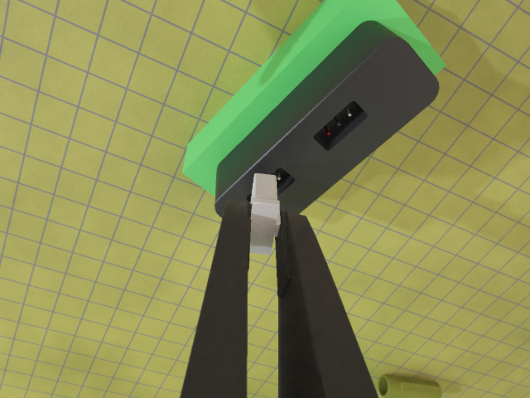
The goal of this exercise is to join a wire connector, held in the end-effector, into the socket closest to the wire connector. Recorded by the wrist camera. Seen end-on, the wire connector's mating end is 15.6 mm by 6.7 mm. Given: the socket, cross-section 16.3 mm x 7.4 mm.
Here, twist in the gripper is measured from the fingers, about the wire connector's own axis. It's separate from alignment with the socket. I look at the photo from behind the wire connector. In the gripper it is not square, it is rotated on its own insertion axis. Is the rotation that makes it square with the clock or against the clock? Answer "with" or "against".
with
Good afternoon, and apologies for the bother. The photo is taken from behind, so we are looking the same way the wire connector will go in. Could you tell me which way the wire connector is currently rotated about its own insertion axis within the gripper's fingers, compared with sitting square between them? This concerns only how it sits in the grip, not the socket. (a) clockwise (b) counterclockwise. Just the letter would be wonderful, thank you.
b
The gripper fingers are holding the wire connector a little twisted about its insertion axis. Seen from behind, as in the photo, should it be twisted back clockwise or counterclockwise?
Clockwise
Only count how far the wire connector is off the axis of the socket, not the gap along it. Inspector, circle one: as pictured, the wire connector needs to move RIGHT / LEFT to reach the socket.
Right
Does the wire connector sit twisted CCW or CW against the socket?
It sits twisted 37° CCW.
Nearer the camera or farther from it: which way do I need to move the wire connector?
Farther from it.
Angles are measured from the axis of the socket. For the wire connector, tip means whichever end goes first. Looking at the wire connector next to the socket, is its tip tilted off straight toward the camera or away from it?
Its tip is tilted off away from the camera.
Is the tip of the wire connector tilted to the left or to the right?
The tip is tilted to the right.
